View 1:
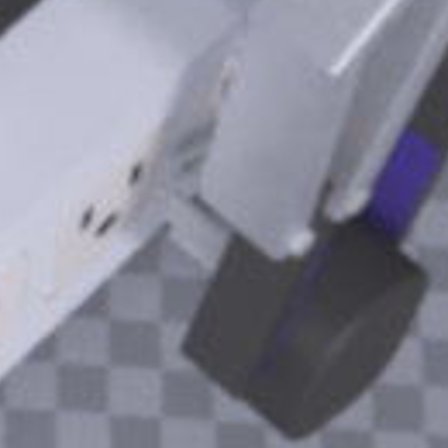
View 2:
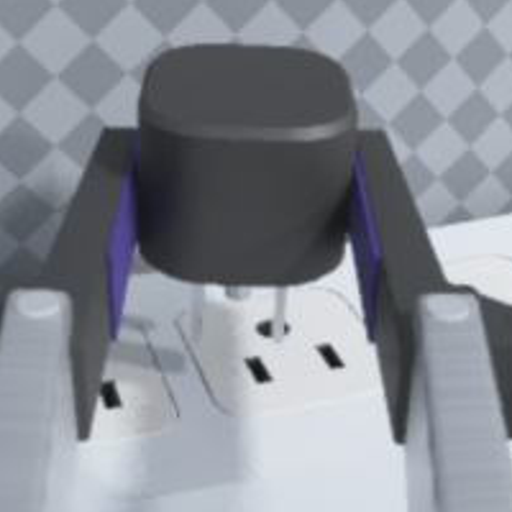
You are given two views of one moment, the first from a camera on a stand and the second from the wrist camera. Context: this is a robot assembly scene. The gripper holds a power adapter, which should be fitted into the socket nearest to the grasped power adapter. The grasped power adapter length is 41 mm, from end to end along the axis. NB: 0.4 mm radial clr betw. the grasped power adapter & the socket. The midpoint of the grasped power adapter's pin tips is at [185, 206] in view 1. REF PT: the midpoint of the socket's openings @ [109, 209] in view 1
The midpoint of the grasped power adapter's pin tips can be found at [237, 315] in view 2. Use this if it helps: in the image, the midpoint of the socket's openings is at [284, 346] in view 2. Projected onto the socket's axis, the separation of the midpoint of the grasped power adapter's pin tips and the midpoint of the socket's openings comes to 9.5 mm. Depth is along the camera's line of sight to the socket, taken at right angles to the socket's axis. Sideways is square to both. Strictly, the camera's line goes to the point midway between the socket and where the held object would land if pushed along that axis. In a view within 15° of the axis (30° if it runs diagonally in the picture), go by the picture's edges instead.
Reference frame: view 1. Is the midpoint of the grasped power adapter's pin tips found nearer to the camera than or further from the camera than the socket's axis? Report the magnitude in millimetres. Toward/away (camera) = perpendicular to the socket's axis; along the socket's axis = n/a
further, 1.8 mm

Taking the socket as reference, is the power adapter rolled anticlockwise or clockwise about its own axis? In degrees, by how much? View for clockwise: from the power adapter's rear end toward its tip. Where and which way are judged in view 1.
clockwise, 18°

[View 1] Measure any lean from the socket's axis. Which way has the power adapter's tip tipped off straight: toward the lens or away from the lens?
Away from the lens, by 2°.

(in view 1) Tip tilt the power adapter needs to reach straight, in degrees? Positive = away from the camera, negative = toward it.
-2°

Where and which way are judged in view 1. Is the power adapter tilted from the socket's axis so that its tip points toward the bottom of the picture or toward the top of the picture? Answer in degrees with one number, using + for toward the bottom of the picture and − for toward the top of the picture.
-1
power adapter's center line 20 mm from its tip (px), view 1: [271, 281]
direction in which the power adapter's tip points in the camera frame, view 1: [-0.66, -0.56, 0.50]
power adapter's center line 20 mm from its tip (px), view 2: [242, 207]
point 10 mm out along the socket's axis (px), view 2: [285, 297]
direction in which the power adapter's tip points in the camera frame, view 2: [-0.04, 0.95, 0.32]
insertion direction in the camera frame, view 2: [-0.01, 0.95, 0.30]
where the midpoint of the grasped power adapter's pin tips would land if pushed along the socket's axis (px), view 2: [237, 362]
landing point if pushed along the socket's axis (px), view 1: [144, 171]

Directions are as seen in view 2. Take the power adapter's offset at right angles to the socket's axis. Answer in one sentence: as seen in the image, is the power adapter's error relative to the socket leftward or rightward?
Its error is leftward.
